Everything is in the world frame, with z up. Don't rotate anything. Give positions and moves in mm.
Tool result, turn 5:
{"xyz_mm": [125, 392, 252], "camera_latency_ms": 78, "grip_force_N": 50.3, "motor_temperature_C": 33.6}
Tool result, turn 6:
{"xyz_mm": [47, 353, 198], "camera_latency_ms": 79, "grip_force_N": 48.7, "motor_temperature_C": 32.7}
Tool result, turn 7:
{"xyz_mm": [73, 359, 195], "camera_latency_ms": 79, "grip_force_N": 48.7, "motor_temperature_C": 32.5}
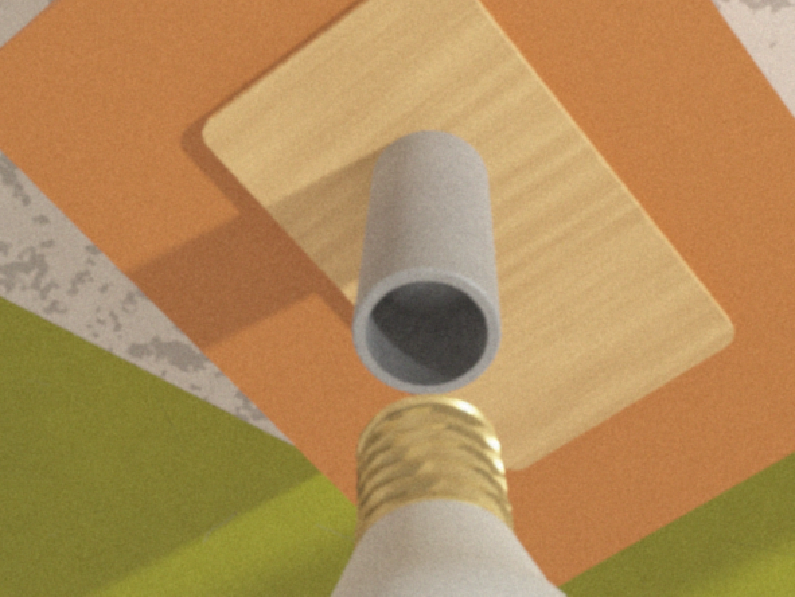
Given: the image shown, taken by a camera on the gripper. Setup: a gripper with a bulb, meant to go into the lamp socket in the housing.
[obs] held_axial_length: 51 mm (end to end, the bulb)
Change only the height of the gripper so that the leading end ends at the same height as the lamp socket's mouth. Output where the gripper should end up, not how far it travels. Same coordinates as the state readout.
[73, 359, 167]
